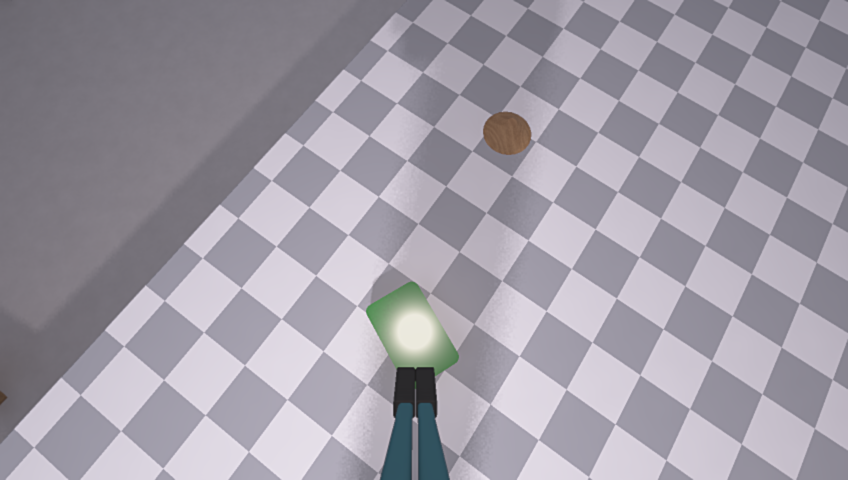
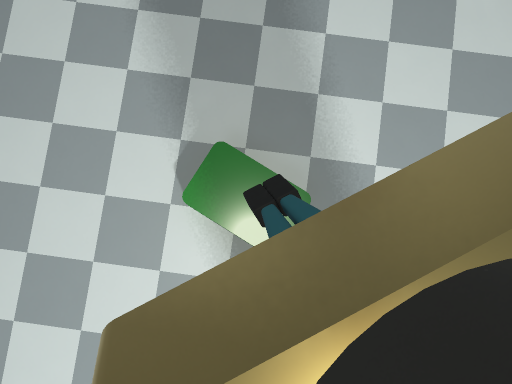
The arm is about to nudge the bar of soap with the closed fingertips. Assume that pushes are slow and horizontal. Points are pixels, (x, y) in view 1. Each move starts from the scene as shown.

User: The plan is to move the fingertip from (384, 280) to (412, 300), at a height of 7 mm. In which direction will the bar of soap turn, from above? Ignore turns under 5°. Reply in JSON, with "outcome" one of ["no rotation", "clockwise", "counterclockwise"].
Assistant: {"outcome": "clockwise"}

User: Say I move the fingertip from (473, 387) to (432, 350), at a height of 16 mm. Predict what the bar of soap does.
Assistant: It slides along with almost no turn.

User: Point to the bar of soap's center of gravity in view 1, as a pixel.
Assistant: (412, 333)
